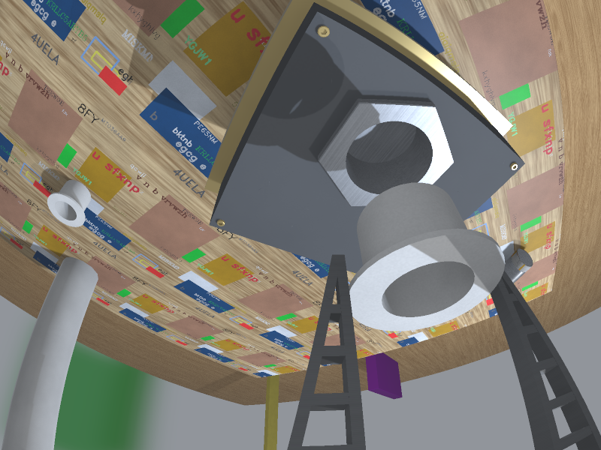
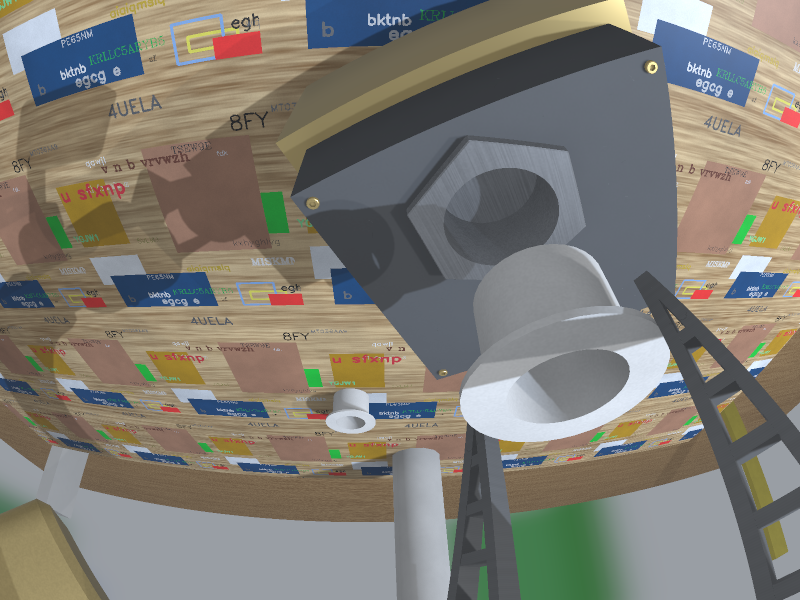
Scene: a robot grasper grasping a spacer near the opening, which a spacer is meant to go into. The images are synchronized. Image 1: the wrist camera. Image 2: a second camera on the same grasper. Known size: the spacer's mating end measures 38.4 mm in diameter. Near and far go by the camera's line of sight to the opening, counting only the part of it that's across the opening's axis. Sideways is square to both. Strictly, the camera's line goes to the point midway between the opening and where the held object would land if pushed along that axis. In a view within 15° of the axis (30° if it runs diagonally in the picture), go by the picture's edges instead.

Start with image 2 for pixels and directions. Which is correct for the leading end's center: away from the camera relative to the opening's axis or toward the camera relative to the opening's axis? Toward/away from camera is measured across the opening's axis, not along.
away
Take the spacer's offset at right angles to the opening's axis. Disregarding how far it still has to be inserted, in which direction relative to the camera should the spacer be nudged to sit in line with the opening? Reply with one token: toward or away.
toward
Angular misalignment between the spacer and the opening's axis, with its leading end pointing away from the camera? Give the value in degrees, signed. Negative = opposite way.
+3
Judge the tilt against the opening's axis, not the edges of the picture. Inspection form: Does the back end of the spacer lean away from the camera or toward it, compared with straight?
The back end leans 3° toward the camera.
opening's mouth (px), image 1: (390, 160)
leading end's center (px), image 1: (407, 224)
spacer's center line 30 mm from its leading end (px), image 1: (428, 291)
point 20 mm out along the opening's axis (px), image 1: (400, 189)
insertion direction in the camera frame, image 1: [0.01, -0.73, 0.69]
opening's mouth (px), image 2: (502, 220)
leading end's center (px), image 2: (540, 299)
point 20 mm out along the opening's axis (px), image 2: (517, 259)
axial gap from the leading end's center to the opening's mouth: 34 mm
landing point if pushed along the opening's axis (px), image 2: (512, 226)
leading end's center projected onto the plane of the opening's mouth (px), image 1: (389, 168)
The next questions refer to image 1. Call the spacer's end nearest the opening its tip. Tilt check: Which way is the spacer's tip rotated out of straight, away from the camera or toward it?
The tip is rotated 2° away from the camera.
